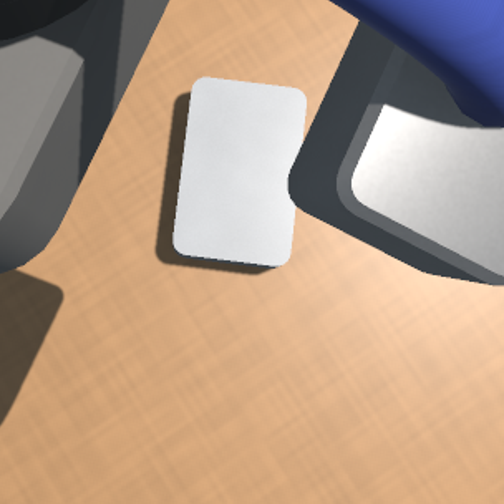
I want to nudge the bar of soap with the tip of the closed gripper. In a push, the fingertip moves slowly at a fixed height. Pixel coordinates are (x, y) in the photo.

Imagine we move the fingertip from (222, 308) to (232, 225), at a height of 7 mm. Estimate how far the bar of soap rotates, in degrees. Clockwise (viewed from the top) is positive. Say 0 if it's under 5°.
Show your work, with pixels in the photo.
In the photo, it goes mostly up.
The center of mass is at (238, 173).
The push's line passes through the center of mass.
Pushing up, through the center of mass, slides it with almost no turn.
Answer: 0
